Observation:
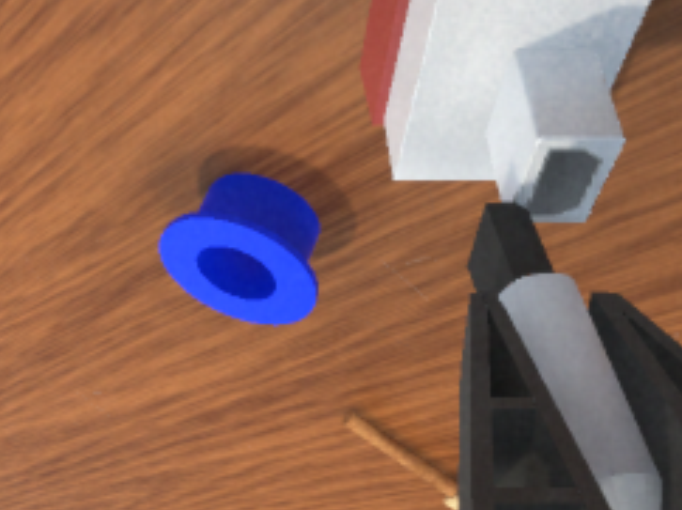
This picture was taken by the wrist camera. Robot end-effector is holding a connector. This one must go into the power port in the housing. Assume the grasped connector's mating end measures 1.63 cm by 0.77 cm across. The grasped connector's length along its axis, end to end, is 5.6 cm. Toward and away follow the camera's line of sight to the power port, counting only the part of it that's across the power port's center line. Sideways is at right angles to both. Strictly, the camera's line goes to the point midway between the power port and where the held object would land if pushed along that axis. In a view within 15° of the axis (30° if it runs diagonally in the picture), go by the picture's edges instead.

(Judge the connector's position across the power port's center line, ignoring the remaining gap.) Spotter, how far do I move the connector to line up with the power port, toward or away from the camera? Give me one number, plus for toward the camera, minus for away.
+8.4 mm
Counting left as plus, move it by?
-11.8 mm
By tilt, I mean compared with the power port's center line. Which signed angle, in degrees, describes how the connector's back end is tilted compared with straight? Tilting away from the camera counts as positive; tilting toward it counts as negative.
-2°
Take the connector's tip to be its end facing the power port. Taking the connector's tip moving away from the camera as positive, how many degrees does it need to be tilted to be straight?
-2°
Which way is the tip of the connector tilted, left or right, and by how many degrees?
Left, 7 degrees
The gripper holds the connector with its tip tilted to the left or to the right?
The tip is tilted to the left.
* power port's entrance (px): (563, 183)
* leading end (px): (497, 232)
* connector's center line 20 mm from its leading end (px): (536, 331)
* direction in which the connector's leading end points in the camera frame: [-0.10, -0.72, 0.69]
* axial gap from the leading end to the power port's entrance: 0.10 cm
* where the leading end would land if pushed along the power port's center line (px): (496, 228)
